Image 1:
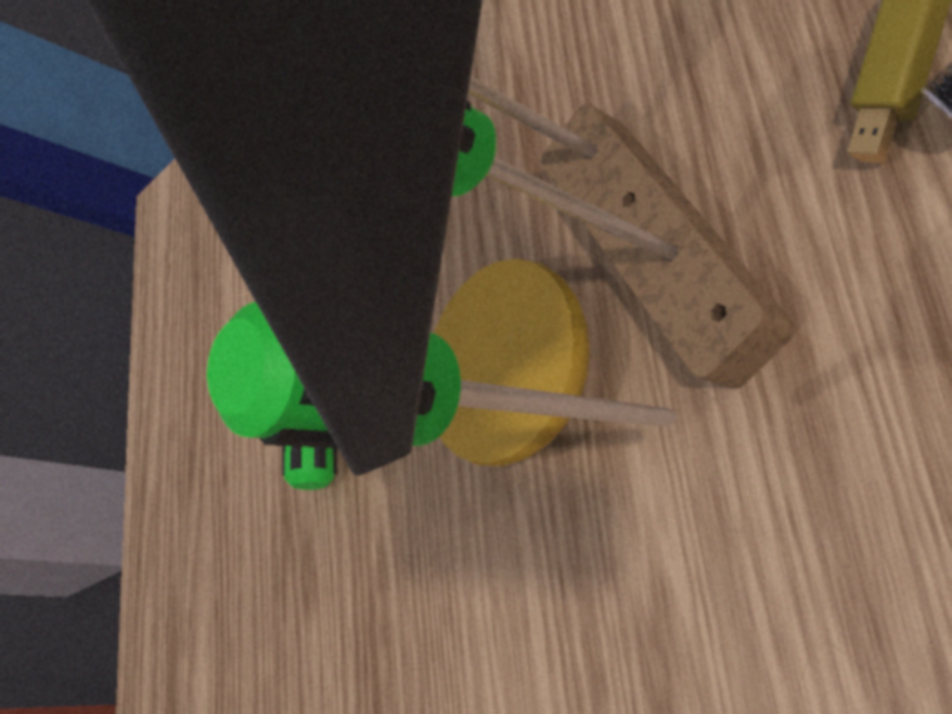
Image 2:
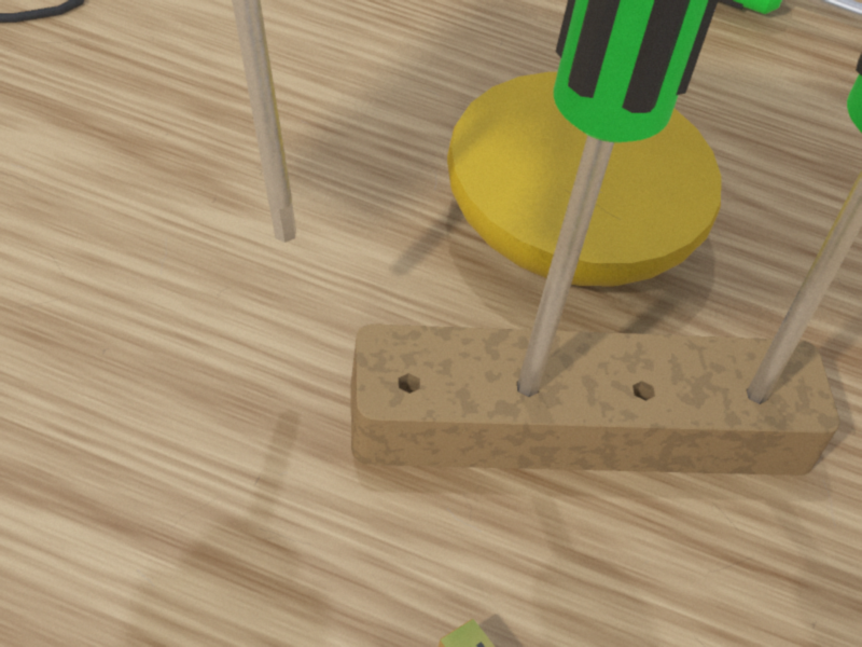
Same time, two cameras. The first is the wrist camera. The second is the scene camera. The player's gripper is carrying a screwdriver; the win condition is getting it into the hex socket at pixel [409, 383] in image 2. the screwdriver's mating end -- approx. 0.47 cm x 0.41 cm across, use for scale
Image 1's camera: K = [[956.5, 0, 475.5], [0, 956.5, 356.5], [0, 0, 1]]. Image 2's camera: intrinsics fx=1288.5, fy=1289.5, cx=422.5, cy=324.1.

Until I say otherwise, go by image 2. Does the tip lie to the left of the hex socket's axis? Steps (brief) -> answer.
Tip at [286, 235], hex socket at [409, 383]
Gap along the axis ≈ 24.4 mm
Pushed straight in, it lands at [282, 311]
Its miss has a component of 133.4 px to the left
Scale that way ≈ 4.69 px/mm
Offset = 133.4 / 4.69 = 28.4 mm
So: Yes
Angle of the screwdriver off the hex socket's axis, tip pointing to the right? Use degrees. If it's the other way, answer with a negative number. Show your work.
Tip at [286, 235]
50 mm back along its center line: [252, 37]
If it were straight, that would be at [294, 37]
The difference has a component of 42.0 px to the left
At about 5.85 px/mm, that's 42.0 / 5.85 = 7.2 mm
Its back end leans asin(7.2 / 50) = 8° that way, so its tip points to the right
So: 8
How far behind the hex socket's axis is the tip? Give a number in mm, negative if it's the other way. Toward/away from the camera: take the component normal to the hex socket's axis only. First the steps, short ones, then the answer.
Image 2: tip at [286, 235], hex socket at [409, 383]
Image 1: tip at [668, 417], hex socket at [718, 312]
Let g be the gap along the axis, d the offset away from image 2's camera, and s the offset to the right in image 2
s ≈ -28.4 mm
In image 2 it looks 25.2 mm out along the axis: 0.6 g + 0.8 d + 0.07 s = 25.2
In image 1 it looks 27.4 mm across the axis (down is positive): 0.88 d - 0.48 s = 27.4
Solving: g = 24.5 mm, d = 15.6 mm
So: 15.6
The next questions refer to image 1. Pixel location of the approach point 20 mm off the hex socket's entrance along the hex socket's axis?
[674, 294]
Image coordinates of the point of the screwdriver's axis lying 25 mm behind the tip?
[611, 410]
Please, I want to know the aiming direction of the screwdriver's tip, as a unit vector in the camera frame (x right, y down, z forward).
[0.65, 0.11, 0.75]
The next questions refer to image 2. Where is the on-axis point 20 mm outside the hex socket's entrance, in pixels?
[419, 323]
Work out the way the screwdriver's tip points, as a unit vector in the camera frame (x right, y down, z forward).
[0.03, 0.62, 0.78]
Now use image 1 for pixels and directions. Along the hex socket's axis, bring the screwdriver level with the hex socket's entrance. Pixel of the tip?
[724, 433]
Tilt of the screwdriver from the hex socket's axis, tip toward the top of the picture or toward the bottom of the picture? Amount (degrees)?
4 degrees up
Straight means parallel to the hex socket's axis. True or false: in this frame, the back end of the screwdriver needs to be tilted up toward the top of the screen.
True
